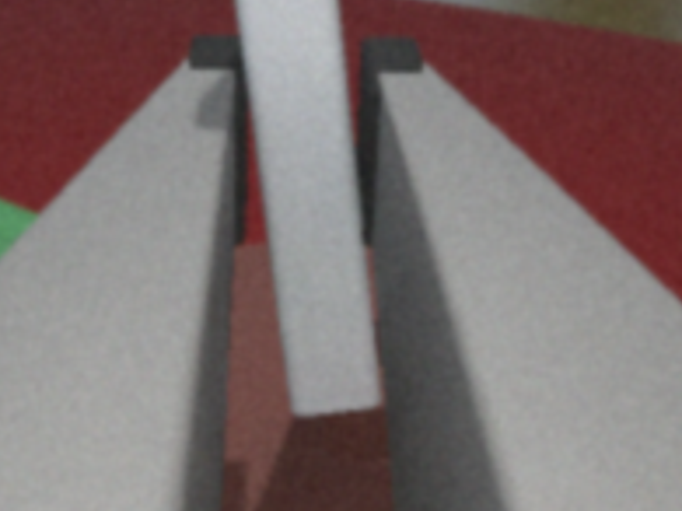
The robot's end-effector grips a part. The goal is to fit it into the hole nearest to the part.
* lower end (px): (334, 391)
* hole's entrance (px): (369, 430)
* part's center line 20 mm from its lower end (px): (317, 247)
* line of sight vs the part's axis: 63 degrees
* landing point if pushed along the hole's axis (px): (333, 425)
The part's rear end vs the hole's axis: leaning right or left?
left
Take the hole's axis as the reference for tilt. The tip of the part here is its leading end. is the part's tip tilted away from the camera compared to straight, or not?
no
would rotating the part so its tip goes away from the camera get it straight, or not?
yes
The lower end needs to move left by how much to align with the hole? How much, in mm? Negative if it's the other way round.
-5
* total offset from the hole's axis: 5 mm
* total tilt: 9 degrees
